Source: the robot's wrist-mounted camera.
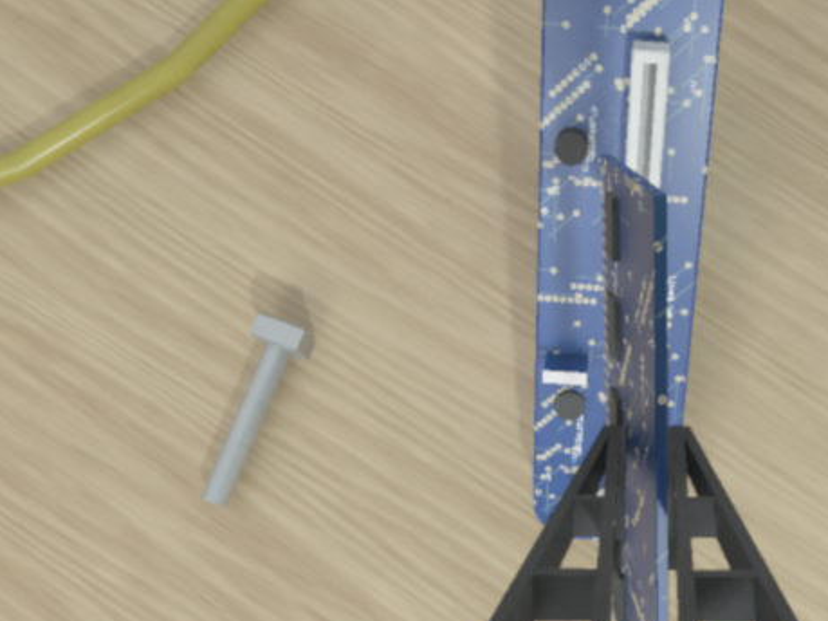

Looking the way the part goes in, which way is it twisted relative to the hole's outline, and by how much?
Counterclockwise, 3°
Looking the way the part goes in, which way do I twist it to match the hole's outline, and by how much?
Clockwise, 3°
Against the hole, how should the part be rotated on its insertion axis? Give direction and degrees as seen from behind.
Clockwise 3°
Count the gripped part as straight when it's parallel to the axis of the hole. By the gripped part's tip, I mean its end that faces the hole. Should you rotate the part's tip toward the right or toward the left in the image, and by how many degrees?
Toward the right, 10°
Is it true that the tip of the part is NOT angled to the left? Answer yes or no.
no
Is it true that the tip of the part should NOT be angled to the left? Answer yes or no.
yes
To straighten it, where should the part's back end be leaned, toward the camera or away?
It should be leaned away from the camera.
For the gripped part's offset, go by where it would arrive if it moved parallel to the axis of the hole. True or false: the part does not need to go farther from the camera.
True
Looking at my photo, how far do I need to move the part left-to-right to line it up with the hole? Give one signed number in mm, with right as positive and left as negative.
+3.3 mm
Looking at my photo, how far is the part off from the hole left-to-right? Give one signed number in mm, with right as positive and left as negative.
-3.3 mm
